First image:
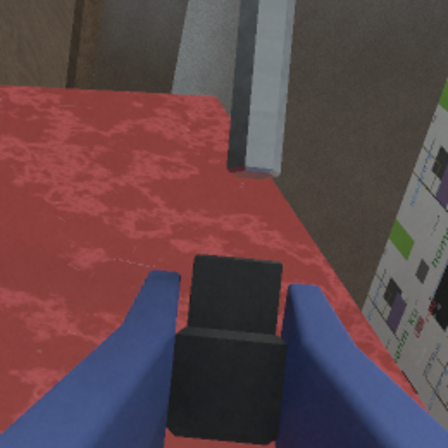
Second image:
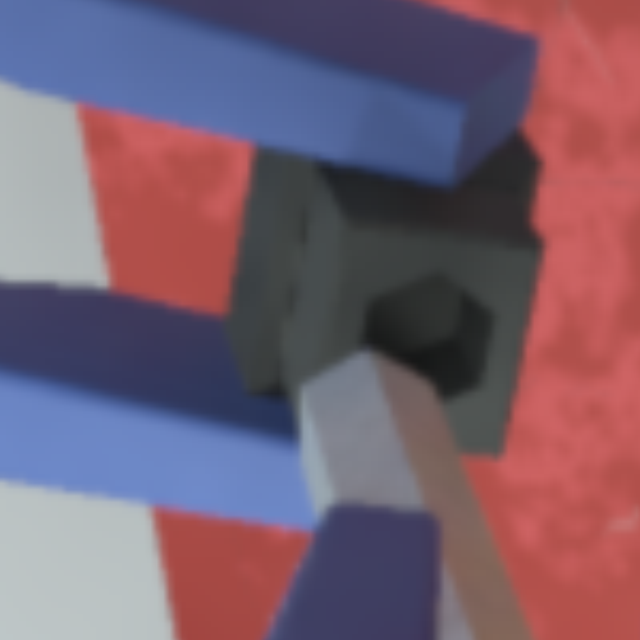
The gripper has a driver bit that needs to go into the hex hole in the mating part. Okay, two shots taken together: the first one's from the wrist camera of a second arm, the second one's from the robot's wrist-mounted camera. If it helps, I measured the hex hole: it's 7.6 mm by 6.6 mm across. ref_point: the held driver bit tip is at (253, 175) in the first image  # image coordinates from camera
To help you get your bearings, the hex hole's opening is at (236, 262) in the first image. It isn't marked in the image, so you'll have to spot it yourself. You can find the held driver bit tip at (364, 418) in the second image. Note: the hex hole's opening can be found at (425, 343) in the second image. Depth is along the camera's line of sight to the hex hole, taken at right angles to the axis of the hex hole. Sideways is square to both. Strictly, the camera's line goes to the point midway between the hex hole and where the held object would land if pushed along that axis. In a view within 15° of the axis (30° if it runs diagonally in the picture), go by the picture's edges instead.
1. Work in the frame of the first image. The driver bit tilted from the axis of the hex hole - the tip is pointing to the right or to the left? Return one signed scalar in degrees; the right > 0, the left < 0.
+1

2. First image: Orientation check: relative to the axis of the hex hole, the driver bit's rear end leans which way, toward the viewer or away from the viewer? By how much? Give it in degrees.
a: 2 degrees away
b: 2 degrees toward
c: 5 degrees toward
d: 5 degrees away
b

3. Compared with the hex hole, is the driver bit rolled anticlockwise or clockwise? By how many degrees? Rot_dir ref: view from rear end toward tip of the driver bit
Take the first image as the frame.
8 degrees anticlockwise

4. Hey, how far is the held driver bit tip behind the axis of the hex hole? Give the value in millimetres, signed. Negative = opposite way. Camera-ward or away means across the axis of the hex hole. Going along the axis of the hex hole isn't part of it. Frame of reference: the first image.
-4.6

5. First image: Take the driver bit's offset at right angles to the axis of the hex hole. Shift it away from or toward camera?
Away

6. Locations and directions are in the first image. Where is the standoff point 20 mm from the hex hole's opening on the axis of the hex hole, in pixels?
(251, 113)

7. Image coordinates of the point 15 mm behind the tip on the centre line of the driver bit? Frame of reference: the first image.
(263, 57)

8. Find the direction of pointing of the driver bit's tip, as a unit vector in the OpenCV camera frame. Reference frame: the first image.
[-0.08, 0.99, 0.07]

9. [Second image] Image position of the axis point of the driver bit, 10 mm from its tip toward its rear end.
(387, 486)

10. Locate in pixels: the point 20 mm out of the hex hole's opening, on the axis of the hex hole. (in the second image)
(493, 480)

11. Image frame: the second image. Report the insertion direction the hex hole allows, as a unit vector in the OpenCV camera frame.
[-0.09, -0.48, 0.87]

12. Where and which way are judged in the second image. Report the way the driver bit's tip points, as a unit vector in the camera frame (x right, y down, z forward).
[-0.06, -0.46, 0.88]

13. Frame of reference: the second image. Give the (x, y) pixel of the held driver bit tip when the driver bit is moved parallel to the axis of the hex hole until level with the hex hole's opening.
(334, 347)

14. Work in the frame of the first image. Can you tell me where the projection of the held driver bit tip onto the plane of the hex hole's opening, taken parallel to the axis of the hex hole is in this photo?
(244, 258)
